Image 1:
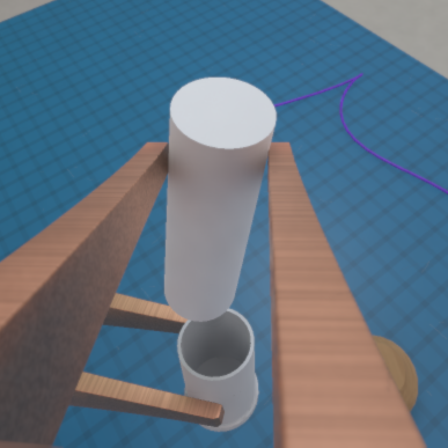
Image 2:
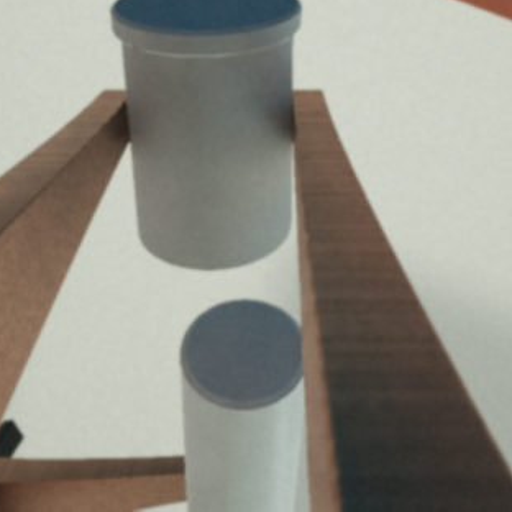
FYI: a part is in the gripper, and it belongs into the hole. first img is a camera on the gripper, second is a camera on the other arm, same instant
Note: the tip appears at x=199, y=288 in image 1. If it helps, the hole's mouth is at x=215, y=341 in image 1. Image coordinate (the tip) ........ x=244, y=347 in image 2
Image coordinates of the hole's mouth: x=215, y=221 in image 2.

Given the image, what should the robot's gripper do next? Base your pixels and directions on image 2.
Swing the part's tail end 10 degrees nearer to the camera, pivoting on its tip. Shift the part 5.5 mm to the left and 7.1 mm further from the camera. Then guide it straight in.
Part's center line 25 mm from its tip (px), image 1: x=204, y=254
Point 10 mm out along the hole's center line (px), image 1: x=214, y=329
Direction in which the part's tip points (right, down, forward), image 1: [-0.13, 0.71, 0.69]
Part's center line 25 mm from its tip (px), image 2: x=242, y=414
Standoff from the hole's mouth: 28.2 mm
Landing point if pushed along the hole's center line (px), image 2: x=242, y=240
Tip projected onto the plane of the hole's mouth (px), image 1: x=205, y=325
